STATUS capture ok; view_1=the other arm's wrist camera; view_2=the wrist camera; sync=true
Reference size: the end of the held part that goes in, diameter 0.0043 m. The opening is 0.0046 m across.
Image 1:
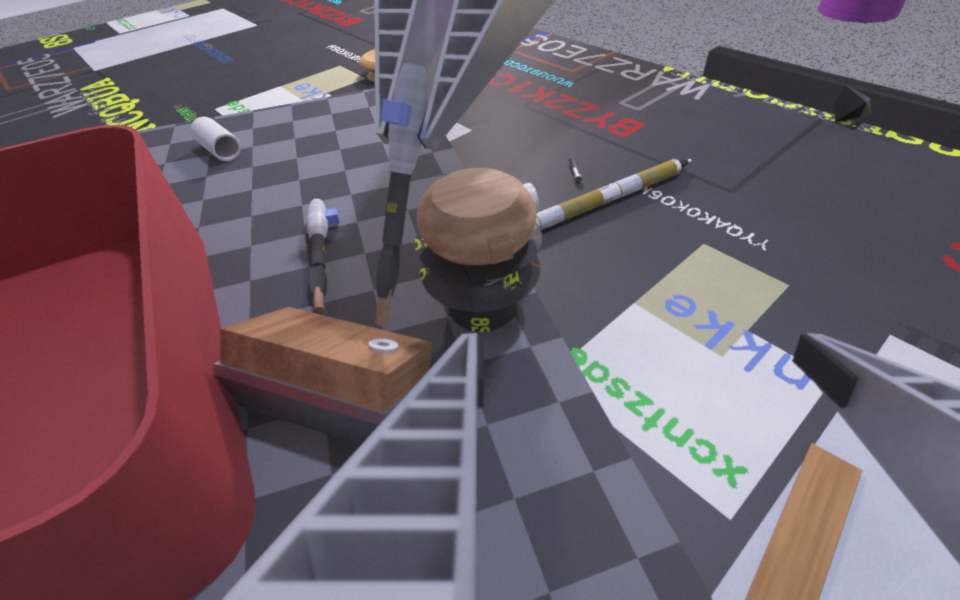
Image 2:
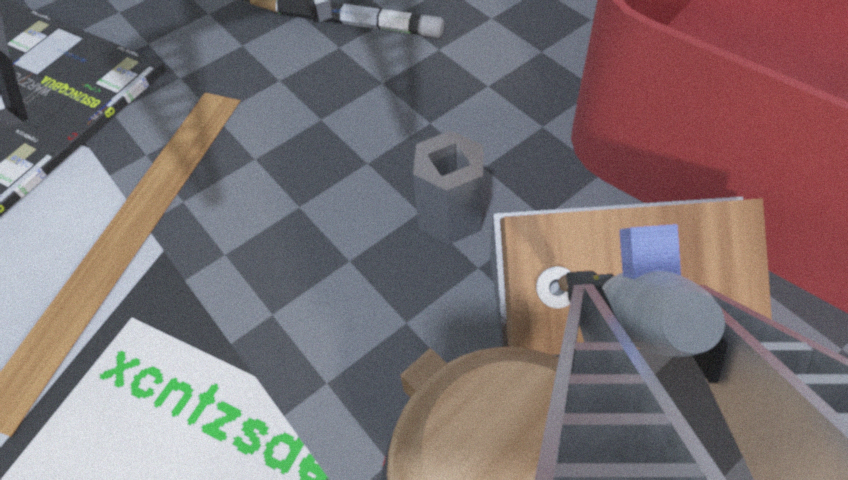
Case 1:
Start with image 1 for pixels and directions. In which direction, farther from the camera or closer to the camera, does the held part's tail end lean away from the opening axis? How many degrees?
1° closer
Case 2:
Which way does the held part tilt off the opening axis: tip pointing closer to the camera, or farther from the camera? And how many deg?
1° farther
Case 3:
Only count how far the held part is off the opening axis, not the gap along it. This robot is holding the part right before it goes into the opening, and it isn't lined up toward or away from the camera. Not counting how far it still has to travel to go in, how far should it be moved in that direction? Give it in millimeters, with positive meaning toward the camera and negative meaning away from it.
-1.1 mm
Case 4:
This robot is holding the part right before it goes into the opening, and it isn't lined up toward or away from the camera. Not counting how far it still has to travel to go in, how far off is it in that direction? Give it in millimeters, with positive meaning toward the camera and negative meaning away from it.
+1.1 mm
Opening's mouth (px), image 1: (383, 344)
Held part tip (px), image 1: (381, 324)
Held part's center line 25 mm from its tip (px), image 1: (390, 256)
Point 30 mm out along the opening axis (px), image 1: (391, 264)
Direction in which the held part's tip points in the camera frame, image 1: [-0.17, 0.95, 0.26]
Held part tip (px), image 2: (566, 282)
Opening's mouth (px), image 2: (557, 287)
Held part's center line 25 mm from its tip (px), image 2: (586, 289)
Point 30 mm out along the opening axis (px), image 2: (584, 295)
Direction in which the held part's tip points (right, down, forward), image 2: [0.05, 0.01, 1.00]
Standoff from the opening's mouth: 8.0 mm
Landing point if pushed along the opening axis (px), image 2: (560, 281)
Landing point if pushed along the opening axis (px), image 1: (379, 344)
